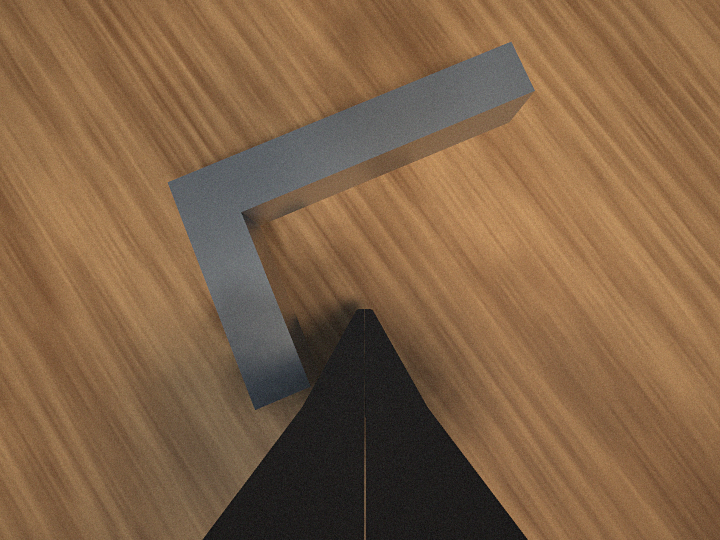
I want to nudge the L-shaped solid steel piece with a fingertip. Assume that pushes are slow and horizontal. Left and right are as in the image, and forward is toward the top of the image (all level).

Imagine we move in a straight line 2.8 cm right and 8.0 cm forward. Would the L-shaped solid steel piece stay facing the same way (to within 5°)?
No

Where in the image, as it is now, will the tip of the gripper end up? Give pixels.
(442, 89)

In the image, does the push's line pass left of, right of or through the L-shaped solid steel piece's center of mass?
Right of it

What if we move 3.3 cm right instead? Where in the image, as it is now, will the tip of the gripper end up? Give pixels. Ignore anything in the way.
(461, 314)
